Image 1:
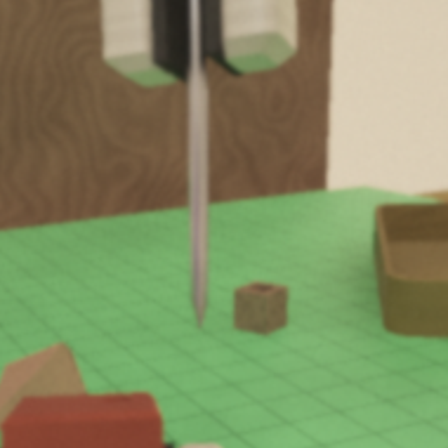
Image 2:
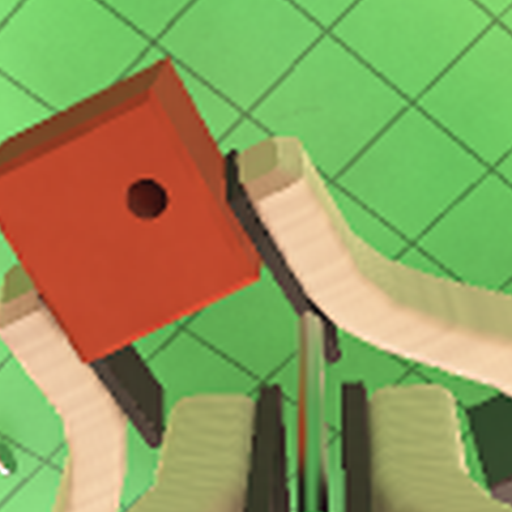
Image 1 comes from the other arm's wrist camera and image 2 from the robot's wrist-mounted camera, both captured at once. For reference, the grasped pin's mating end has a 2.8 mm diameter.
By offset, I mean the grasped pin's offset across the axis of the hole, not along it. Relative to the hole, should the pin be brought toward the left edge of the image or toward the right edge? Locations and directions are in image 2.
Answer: It should be brought toward the left edge.
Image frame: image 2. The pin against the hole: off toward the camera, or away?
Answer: away
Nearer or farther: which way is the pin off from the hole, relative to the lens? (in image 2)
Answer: Farther
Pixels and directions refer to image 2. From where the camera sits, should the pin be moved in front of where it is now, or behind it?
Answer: in front
